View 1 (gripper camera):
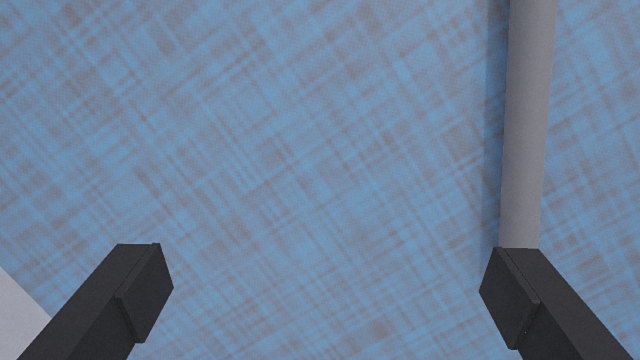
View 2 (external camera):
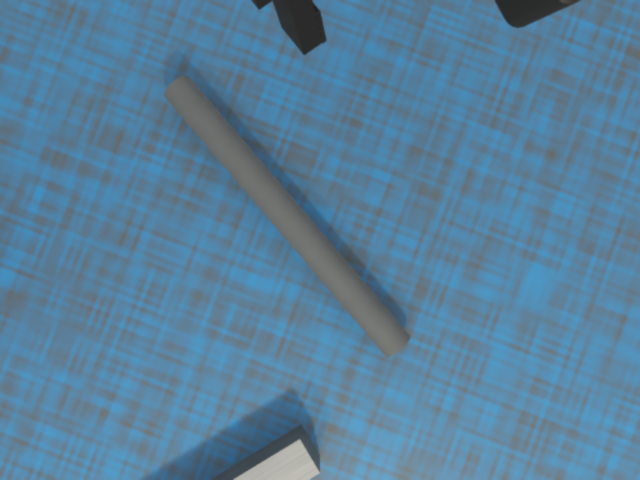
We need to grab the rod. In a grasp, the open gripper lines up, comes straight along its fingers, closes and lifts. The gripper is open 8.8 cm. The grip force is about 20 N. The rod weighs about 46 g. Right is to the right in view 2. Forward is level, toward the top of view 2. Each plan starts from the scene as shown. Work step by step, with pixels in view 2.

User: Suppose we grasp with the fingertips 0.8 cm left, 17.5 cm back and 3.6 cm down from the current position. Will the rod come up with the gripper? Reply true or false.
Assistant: Open fingertips: (298, 429) and (450, 322)
Their height above the table: 5.6 cm
Way in: clear.
Between the pads: nothing. They close 3.7 cm short of it.
Answer: false

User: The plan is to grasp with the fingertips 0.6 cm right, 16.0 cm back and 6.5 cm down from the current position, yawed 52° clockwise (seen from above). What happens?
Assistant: Open fingertips: (317, 309) and (475, 358)
Their height above the table: 2.8 cm
Way in: clear.
Between the pads: nothing. They close 0.8 cm short of it.
Answer: The fingers miss it, and close on air.
